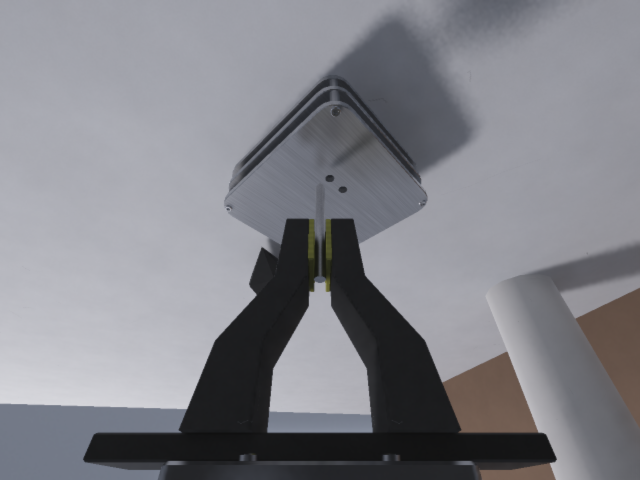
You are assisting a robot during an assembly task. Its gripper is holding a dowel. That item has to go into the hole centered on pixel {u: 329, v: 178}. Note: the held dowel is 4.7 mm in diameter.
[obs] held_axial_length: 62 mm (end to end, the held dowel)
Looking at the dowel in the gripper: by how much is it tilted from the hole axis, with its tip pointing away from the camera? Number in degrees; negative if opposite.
3
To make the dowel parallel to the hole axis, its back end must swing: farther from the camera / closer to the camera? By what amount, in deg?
farther, 3°
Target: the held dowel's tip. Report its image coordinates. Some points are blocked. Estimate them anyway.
[319, 185]
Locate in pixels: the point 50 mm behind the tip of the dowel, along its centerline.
[319, 256]
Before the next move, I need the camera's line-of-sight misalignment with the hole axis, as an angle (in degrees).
39°
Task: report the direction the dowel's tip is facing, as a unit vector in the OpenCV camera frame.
[0.00, -0.74, 0.67]
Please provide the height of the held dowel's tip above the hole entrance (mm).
8.3 mm
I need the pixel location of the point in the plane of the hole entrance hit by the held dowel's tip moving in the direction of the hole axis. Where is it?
[319, 175]
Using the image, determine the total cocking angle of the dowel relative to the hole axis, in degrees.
3°
